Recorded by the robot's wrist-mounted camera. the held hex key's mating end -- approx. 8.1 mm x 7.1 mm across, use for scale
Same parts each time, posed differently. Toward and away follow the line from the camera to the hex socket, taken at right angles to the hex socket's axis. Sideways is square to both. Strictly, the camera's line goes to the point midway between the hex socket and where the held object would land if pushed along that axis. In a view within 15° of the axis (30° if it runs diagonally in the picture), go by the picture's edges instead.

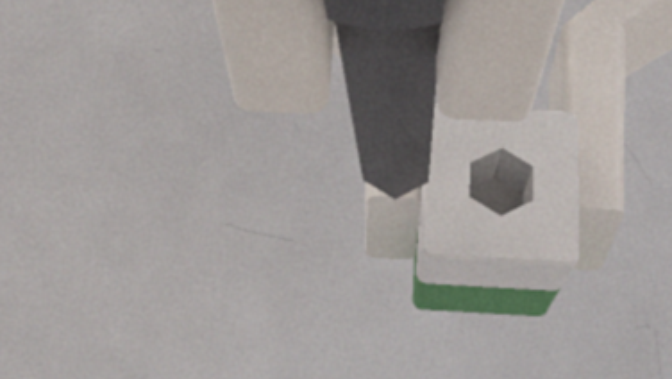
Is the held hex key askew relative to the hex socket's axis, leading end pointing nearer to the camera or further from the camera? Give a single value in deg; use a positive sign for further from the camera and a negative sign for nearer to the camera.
9
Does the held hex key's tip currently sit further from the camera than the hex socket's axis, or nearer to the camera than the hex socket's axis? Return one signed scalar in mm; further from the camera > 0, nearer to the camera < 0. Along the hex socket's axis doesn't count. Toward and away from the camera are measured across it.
-4.4
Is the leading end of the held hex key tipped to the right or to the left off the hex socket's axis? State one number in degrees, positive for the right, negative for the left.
1
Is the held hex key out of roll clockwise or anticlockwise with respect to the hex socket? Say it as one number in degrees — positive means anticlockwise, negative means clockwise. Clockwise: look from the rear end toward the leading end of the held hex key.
1
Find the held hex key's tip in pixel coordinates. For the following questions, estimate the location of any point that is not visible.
(396,163)
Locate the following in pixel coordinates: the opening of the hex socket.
(501,181)
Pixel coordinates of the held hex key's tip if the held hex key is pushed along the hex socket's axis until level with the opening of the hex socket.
(394,196)
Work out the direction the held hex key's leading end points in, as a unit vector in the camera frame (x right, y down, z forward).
[0.01, 0.23, 0.97]

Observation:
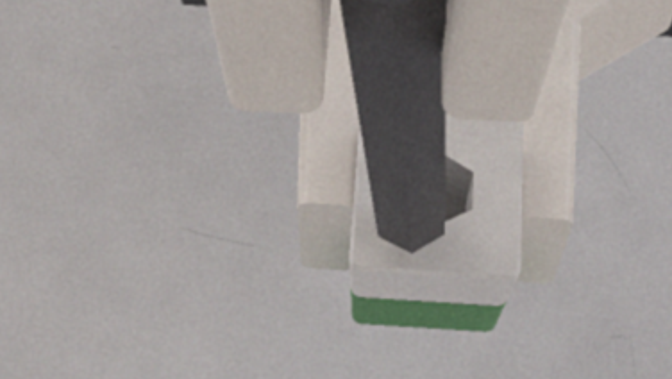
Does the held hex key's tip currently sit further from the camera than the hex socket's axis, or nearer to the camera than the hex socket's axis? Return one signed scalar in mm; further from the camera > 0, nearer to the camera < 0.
-4.4
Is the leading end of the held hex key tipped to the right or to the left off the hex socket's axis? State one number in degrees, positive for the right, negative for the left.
4
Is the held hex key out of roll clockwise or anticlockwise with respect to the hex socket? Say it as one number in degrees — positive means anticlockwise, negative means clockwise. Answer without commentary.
5
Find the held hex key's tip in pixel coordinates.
(411,218)
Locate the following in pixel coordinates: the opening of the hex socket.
(438,188)
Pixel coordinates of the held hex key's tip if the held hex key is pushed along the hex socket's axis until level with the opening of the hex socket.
(410,223)
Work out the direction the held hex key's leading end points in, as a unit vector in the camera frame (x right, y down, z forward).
[0.03, 0.37, 0.93]

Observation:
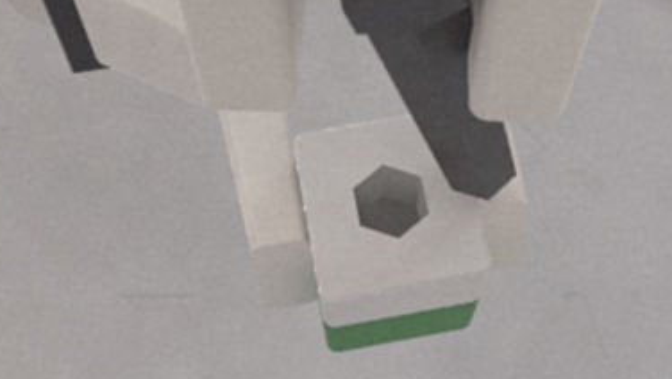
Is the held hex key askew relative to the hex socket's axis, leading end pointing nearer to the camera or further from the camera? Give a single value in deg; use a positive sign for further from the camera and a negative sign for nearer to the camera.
10
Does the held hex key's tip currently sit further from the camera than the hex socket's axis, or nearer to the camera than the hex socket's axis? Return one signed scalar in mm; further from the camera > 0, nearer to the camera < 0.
5.3
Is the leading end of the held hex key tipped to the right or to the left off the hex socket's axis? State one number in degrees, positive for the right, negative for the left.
10
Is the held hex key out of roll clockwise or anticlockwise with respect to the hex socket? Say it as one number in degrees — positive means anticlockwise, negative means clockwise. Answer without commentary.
0
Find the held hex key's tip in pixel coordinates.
(480,165)
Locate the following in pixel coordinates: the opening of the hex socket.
(390,201)
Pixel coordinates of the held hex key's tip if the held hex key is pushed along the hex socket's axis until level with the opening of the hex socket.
(479,169)
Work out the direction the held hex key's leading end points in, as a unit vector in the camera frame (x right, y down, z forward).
[0.16, 0.23, 0.96]

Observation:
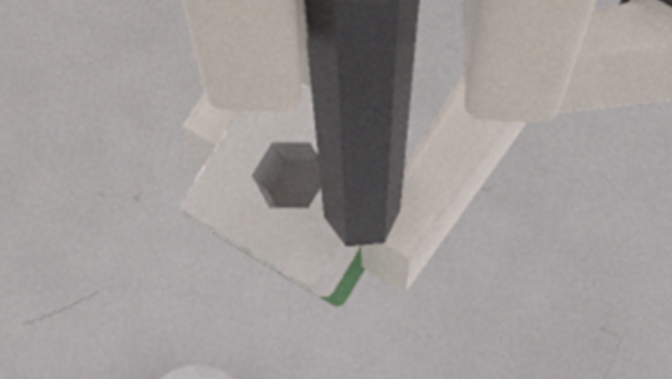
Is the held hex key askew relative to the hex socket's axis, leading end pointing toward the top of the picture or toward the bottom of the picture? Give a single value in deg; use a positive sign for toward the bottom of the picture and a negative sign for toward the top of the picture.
10
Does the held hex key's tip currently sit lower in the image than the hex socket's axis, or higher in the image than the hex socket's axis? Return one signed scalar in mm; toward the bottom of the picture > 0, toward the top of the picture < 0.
5.2
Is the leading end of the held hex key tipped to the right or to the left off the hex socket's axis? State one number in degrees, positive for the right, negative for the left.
-6
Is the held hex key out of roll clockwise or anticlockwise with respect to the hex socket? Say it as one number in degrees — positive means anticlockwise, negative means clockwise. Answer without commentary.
7
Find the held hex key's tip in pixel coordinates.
(362,215)
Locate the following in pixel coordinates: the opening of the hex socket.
(290,175)
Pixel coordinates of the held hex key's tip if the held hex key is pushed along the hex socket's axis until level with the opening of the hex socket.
(365,220)
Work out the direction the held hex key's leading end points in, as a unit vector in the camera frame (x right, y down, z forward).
[-0.03, 0.36, 0.93]

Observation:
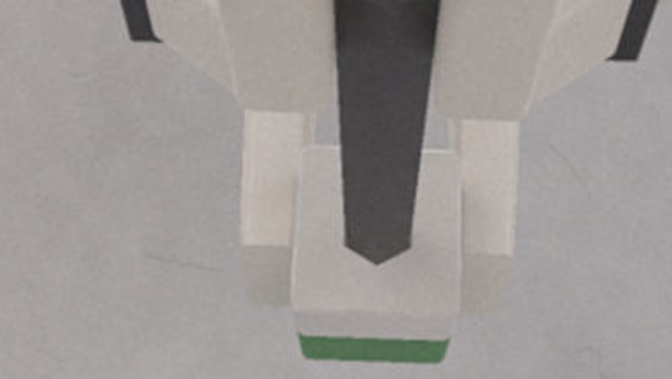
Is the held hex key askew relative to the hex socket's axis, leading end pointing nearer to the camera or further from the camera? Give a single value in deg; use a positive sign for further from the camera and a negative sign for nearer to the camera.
0
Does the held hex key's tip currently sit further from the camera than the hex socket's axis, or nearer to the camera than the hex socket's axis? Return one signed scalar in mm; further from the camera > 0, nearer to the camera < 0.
0.0
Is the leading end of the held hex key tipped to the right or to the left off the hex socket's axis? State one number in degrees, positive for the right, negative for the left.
0
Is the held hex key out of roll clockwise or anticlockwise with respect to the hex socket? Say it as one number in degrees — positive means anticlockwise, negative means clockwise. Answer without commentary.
0
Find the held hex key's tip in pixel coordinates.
(378,215)
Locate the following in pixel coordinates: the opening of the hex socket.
(378,228)
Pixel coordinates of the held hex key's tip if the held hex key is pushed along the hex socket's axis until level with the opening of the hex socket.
(378,228)
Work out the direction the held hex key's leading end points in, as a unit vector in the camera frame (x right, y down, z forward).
[-0.03, 0.36, 0.93]

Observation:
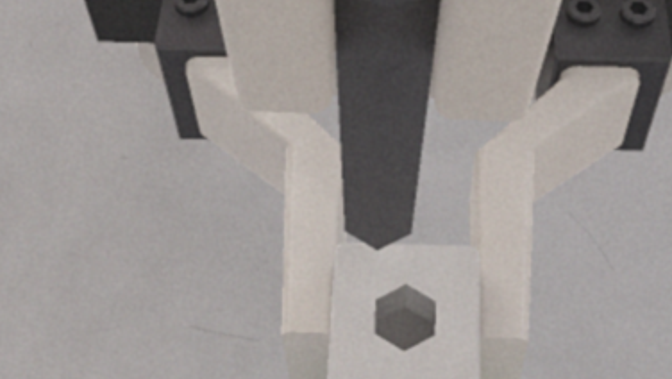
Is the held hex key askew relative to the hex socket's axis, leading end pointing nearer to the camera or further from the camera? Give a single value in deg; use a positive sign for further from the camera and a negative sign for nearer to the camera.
2
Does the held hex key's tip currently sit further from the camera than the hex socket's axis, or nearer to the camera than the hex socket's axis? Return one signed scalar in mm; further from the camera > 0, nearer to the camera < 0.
4.6
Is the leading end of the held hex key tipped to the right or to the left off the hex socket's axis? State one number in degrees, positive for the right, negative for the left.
-2
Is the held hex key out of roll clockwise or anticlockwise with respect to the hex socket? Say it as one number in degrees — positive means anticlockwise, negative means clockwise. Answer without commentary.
0
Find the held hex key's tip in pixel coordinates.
(378,215)
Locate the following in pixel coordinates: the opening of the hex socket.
(405,317)
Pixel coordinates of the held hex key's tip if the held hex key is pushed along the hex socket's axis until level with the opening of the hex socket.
(381,281)
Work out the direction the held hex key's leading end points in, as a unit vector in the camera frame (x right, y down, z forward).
[-0.03, 0.36, 0.93]

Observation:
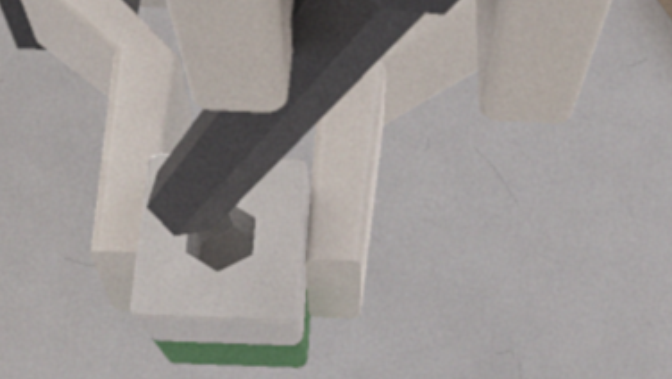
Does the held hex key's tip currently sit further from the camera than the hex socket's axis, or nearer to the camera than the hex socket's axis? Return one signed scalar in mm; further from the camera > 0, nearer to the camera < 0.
1.1
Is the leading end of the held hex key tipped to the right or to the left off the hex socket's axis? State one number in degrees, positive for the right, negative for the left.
-22
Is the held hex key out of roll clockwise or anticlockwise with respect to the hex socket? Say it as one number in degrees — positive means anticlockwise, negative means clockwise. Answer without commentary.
-10
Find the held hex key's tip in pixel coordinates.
(183,202)
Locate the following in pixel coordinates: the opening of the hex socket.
(220,234)
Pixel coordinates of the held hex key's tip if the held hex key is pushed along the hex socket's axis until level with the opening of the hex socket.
(197,233)
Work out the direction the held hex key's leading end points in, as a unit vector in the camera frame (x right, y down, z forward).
[-0.43, 0.33, 0.84]

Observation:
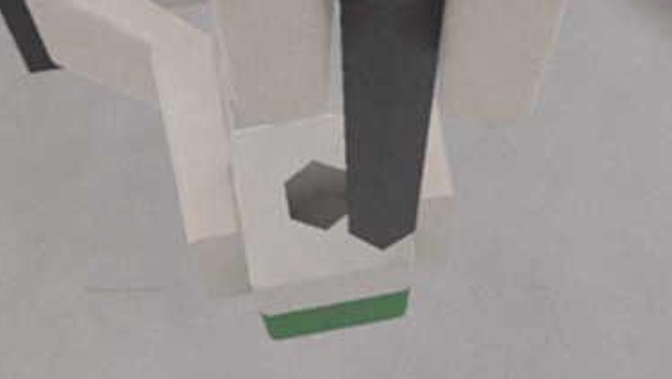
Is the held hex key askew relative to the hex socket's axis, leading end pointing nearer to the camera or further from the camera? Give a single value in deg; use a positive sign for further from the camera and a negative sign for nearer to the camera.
0
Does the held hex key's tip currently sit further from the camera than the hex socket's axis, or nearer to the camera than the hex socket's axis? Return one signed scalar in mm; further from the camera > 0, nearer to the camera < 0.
-4.6
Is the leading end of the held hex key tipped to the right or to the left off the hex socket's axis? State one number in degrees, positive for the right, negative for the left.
0
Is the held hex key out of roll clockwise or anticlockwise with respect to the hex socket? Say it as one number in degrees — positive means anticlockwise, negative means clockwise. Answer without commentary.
-9
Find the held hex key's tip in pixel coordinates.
(381,215)
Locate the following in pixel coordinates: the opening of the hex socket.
(319,195)
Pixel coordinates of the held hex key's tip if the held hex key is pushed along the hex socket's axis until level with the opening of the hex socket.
(380,231)
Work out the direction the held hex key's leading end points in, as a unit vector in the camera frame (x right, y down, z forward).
[-0.03, 0.36, 0.93]
